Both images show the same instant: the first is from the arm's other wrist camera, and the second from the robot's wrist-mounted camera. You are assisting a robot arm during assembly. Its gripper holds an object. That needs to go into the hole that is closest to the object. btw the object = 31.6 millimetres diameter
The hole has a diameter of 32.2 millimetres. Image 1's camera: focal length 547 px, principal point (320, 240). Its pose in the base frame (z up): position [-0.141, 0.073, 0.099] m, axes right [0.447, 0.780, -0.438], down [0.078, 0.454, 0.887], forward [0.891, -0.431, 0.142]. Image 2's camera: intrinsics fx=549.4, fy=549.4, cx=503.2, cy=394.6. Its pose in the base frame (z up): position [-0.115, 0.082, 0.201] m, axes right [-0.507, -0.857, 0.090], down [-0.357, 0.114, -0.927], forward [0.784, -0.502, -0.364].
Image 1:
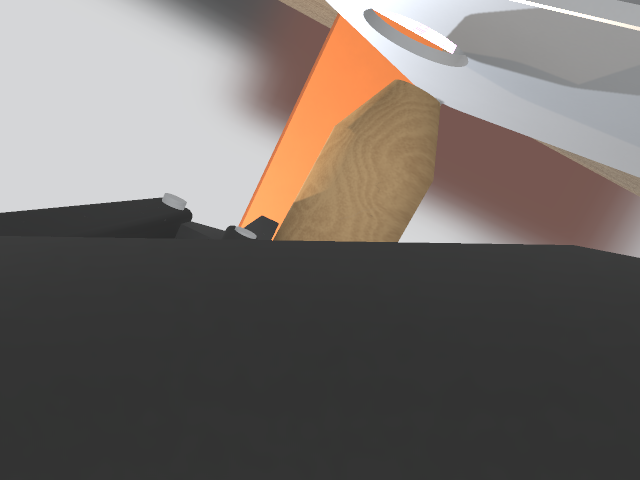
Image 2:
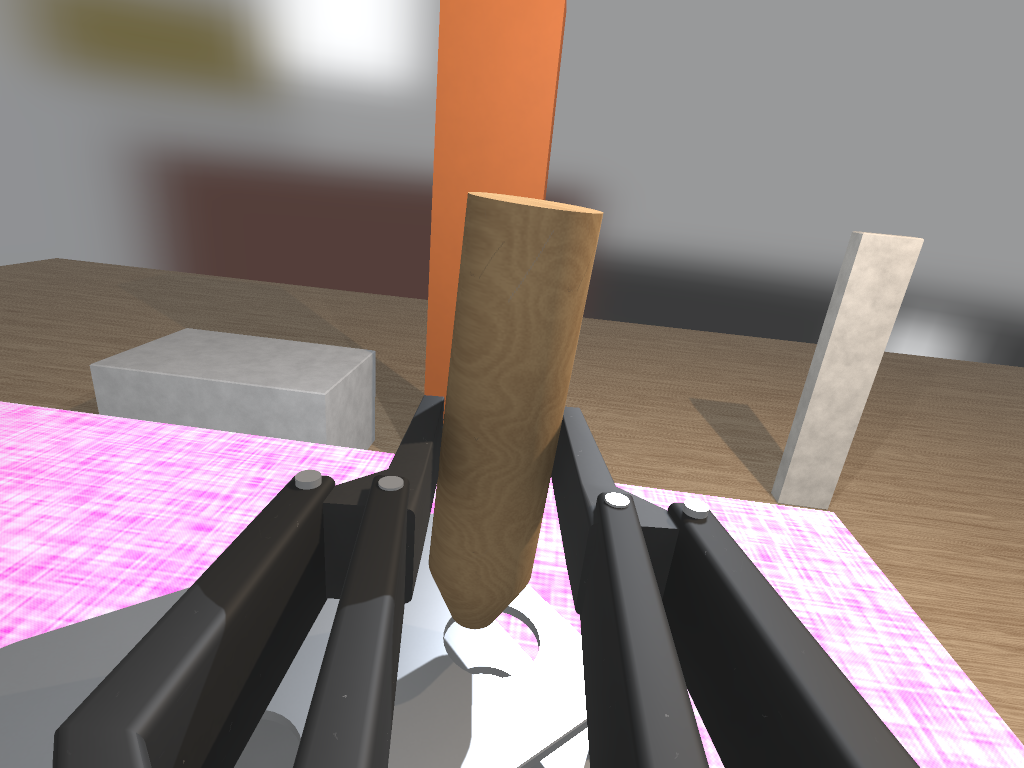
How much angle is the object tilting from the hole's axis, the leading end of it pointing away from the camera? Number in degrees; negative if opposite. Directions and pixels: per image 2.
1.2
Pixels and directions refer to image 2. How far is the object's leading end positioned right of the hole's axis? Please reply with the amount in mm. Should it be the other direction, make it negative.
-6.8
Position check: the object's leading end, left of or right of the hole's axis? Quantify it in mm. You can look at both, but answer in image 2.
left, 6.8 mm
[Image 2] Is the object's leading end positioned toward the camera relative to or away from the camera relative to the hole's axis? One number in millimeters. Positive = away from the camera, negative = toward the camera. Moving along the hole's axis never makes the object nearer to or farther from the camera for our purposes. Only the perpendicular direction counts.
-3.1
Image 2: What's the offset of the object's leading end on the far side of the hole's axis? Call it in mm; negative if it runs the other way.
-3.1
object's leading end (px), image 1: (417, 93)
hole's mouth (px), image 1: (415, 39)
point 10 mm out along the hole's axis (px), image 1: (398, 72)
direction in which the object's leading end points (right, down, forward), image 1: [0.48, -0.87, -0.12]
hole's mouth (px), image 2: (491, 637)
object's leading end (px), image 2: (473, 611)
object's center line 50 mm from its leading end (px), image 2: (493, 476)
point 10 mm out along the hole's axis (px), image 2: (494, 613)
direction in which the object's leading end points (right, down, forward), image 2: [-0.14, 0.91, 0.38]
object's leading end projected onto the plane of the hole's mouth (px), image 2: (470, 642)
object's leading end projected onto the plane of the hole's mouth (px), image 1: (439, 48)
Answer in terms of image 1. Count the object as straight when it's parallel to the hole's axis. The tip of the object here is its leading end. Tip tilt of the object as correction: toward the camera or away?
As correction, the tip should be tilted 1.6° toward the camera.
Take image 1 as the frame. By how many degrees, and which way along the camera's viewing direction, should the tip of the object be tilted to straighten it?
1.6° toward the camera
